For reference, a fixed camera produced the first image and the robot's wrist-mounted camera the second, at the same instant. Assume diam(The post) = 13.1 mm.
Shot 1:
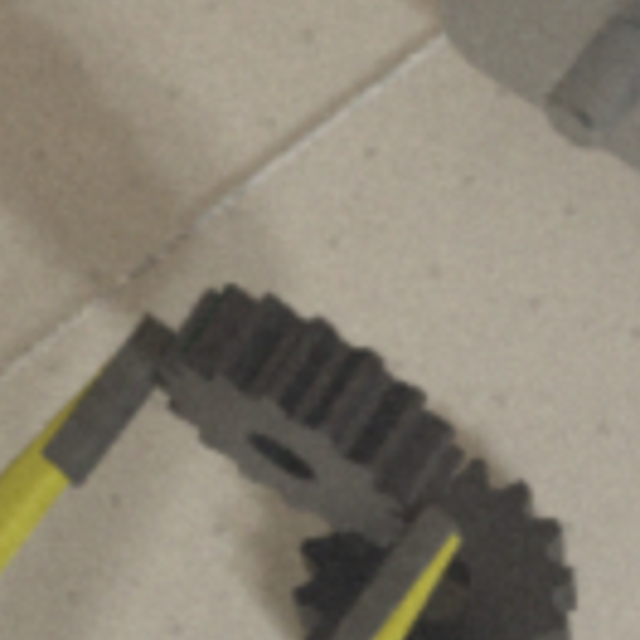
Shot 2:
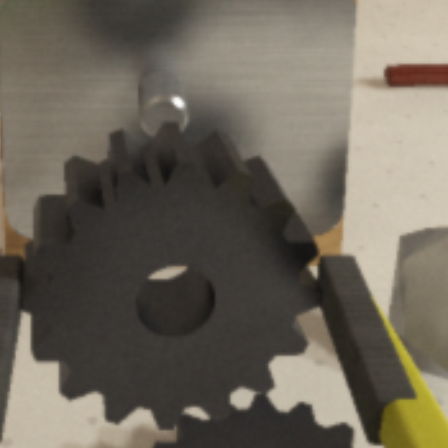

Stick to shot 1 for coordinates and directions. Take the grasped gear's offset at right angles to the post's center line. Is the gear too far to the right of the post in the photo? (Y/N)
N

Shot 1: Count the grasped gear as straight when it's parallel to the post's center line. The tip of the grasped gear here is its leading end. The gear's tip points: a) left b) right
a

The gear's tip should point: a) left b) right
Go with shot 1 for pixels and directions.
b

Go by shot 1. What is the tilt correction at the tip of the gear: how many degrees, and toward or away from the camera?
2° toward the camera

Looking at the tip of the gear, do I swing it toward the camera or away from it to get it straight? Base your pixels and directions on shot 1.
Toward

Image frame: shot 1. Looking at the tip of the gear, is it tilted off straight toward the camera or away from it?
Away
